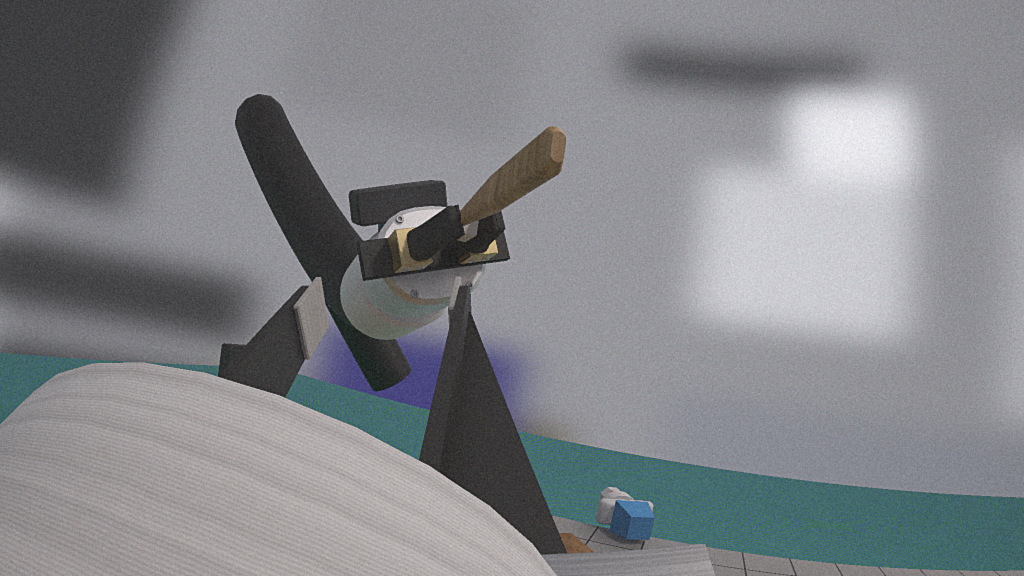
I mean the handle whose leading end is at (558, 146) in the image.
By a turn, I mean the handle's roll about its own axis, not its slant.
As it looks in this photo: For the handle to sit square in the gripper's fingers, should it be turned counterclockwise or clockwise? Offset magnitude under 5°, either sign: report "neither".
Counterclockwise
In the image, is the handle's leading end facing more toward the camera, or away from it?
Toward
